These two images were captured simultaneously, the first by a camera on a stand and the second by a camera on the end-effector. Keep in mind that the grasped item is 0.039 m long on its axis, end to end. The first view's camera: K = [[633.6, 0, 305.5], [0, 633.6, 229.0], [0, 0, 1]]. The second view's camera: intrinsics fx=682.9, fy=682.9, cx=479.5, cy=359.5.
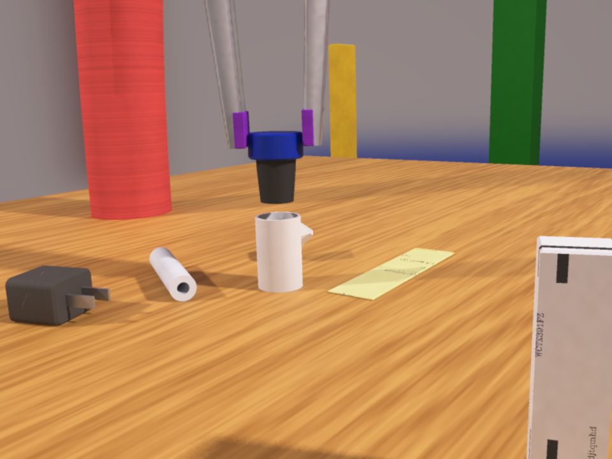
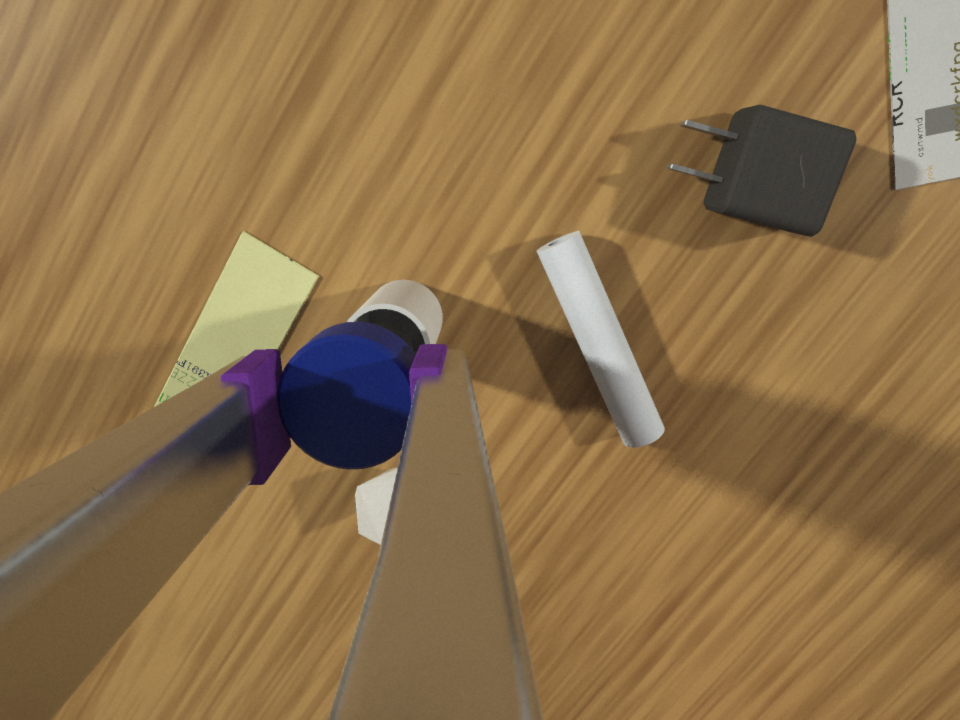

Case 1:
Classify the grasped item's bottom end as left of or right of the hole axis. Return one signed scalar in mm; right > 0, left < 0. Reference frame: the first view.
0
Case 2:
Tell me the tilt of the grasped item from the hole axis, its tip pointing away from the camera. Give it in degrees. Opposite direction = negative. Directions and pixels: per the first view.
0
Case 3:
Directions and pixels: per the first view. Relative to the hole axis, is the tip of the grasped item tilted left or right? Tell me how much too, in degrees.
left, 1°
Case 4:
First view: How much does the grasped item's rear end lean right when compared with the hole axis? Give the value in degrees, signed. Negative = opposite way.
1
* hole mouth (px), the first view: (277, 216)
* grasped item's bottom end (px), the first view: (277, 201)
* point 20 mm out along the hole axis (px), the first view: (276, 181)
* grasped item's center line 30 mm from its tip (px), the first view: (275, 148)
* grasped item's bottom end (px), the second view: (379, 356)
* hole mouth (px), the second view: (384, 348)
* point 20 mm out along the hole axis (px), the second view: (371, 369)
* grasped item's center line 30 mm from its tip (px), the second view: (355, 392)
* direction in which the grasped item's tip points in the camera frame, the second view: [0.04, -0.28, 0.96]
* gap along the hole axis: 9 mm
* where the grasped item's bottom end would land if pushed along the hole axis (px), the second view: (384, 348)
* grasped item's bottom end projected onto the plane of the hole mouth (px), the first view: (277, 216)
